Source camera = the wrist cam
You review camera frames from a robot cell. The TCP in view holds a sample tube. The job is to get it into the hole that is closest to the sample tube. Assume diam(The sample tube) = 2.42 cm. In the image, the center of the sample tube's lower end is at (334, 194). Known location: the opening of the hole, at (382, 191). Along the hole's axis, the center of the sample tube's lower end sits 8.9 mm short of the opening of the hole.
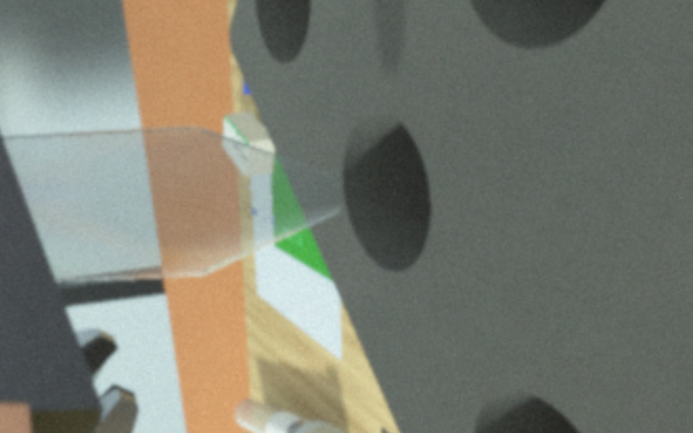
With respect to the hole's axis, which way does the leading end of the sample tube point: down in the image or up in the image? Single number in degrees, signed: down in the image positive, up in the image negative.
5
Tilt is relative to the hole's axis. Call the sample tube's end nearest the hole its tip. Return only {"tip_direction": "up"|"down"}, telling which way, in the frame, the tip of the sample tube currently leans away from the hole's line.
{"tip_direction": "down"}
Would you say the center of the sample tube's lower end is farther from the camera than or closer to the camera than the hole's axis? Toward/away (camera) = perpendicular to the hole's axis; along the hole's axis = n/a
Closer
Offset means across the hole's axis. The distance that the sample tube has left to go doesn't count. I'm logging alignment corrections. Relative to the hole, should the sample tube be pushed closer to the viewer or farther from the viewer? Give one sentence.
It should be pushed farther from the viewer.
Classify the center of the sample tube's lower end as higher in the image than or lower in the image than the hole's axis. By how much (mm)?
Higher, 0.5 mm
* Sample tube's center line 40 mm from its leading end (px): (82, 206)
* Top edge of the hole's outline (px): (370, 111)
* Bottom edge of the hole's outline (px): (394, 271)
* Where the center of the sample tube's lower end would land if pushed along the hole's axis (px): (391, 186)
